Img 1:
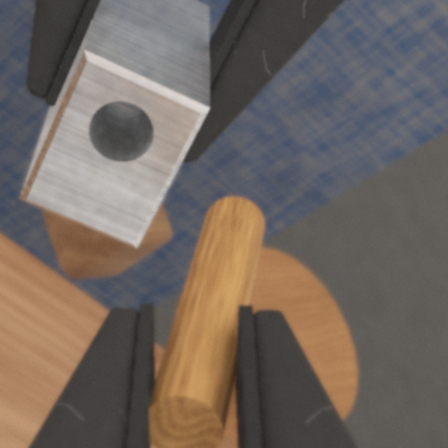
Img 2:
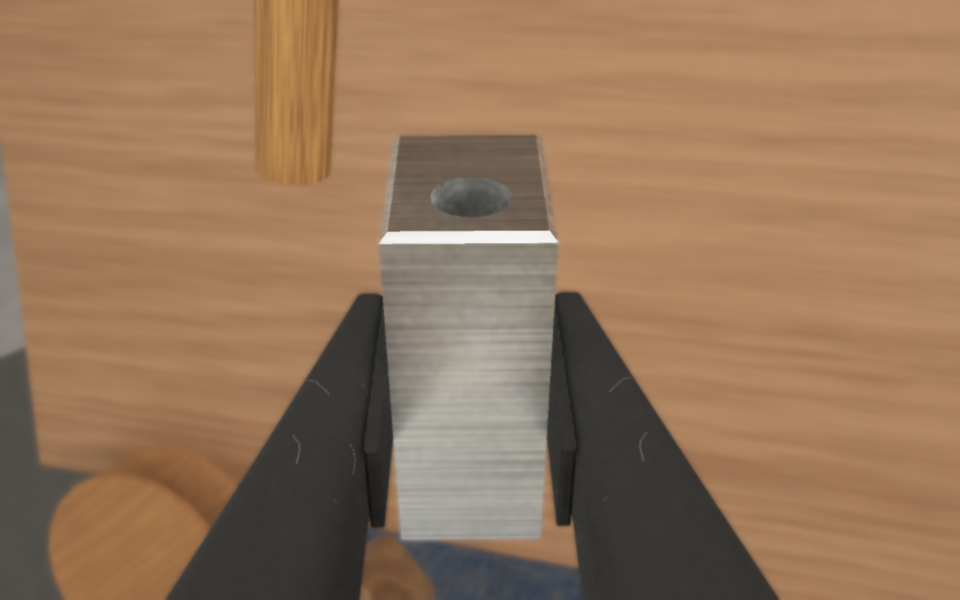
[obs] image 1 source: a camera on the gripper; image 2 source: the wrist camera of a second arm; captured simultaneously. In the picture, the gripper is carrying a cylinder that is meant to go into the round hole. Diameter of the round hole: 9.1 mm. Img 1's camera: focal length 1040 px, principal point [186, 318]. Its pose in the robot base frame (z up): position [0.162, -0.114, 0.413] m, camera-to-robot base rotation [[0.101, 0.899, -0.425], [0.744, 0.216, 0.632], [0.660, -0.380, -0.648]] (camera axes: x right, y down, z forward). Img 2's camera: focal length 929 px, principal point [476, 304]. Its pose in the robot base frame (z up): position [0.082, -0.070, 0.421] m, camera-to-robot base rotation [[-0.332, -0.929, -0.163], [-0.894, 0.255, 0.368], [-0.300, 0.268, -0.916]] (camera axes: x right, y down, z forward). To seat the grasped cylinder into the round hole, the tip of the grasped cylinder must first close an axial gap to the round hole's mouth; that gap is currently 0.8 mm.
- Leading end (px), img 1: [234, 223]
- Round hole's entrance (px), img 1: [121, 132]
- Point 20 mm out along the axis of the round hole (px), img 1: [110, 196]
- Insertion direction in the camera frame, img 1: [0.02, -0.55, 0.84]
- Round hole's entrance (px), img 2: [471, 196]
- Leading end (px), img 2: [292, 168]
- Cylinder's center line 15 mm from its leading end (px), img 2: [295, 40]
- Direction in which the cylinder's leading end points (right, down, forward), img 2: [-0.13, 0.84, 0.53]
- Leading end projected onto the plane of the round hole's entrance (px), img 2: [293, 174]
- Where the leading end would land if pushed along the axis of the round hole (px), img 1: [234, 221]

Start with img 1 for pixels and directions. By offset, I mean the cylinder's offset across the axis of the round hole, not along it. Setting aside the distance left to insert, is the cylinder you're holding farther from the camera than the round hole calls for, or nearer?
Farther

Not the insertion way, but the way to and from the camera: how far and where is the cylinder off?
13.1 mm too far from the camera
